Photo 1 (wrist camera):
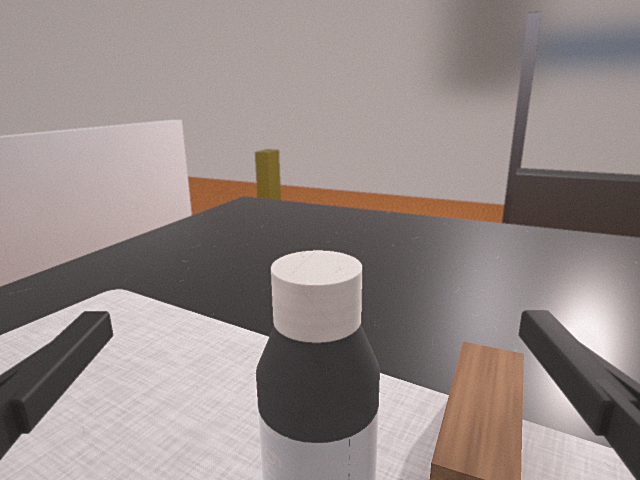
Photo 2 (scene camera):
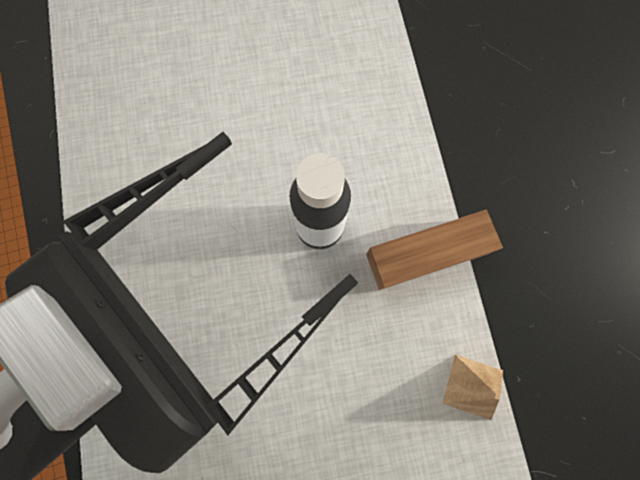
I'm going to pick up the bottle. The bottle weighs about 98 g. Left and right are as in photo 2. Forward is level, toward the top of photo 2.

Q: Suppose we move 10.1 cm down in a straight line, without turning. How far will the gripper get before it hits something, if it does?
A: About 8.8 cm
